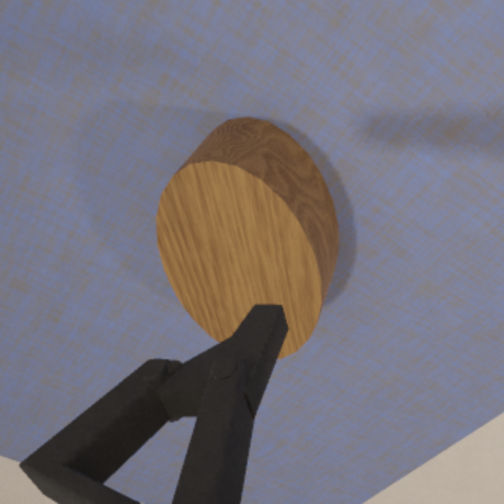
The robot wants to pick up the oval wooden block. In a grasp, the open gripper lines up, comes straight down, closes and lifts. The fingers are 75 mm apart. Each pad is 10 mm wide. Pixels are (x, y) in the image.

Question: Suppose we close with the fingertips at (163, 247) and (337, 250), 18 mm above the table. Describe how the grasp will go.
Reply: It's held firmly, and lifts cleanly.
